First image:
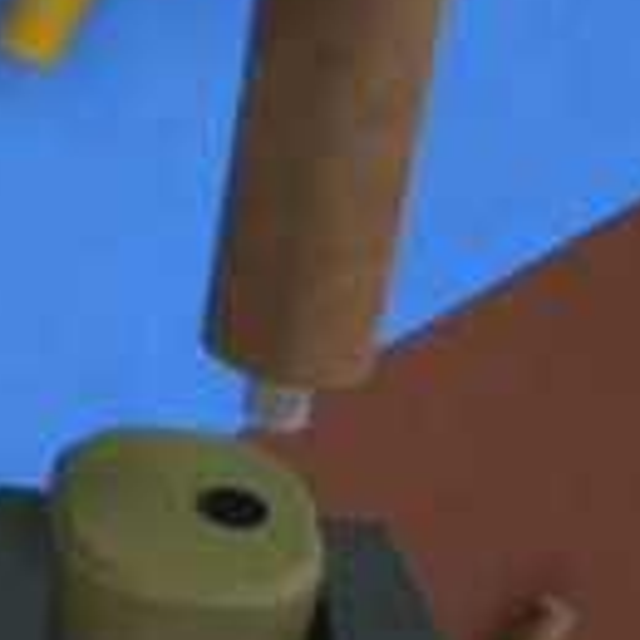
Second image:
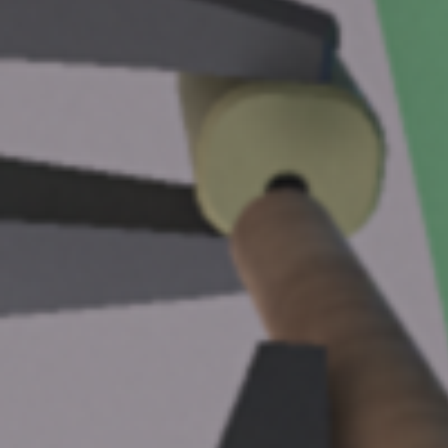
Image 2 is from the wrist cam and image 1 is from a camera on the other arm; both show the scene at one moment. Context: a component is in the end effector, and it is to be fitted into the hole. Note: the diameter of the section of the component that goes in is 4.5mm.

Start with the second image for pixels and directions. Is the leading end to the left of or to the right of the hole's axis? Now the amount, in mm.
2.4 mm left
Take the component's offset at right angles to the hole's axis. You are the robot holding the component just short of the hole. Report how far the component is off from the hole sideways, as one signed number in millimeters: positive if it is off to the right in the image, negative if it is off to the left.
-2.4 mm
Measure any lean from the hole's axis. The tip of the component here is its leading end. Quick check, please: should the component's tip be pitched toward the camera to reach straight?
No
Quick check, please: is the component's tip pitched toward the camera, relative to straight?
Yes
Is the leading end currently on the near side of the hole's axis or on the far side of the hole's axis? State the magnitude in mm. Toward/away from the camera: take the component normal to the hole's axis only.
0.2 mm to the far side
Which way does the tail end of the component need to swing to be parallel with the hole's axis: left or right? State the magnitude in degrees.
4° left
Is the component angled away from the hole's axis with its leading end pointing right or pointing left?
Left
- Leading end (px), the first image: [273, 415]
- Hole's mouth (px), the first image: [231, 507]
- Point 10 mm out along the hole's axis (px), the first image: [256, 383]
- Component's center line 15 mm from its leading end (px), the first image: [312, 204]
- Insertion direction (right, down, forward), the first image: [-0.10, 0.80, 0.59]
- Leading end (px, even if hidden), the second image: [275, 226]
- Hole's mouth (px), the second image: [287, 193]
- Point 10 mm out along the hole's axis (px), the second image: [296, 220]
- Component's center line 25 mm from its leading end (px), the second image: [321, 309]
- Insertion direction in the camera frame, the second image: [-0.04, -0.43, 0.90]
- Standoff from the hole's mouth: 8.9 mm
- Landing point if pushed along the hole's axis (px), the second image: [267, 202]
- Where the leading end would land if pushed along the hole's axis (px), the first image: [250, 525]
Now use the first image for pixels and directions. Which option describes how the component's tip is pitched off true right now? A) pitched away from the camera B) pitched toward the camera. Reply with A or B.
B
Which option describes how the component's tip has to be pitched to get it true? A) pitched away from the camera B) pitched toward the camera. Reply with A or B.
A
